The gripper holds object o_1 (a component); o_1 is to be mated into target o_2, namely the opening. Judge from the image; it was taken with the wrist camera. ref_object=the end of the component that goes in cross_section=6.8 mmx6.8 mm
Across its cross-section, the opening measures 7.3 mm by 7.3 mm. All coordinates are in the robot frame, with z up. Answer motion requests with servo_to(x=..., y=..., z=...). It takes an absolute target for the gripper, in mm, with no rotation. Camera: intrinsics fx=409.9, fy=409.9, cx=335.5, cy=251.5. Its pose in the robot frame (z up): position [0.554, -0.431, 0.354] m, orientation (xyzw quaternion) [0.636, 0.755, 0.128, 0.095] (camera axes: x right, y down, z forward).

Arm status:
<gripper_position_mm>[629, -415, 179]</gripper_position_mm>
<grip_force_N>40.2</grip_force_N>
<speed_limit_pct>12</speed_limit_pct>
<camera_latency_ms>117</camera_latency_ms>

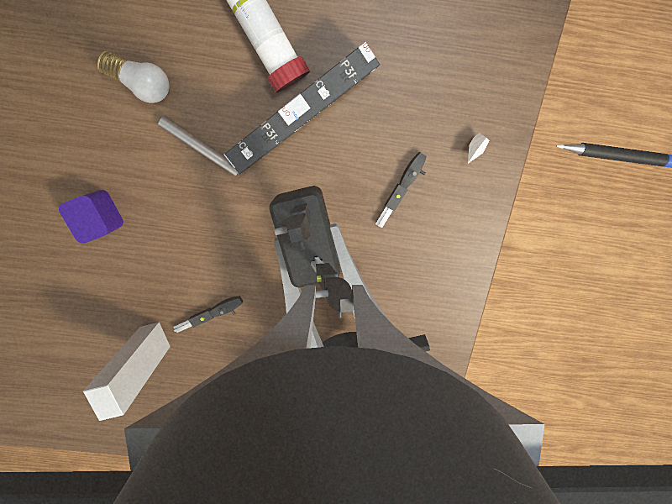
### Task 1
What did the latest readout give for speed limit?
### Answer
12%

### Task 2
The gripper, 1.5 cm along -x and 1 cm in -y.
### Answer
servo_to(x=614, y=-425, z=179)

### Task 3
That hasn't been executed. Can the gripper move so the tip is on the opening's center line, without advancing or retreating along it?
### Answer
servo_to(x=629, y=-415, z=179)
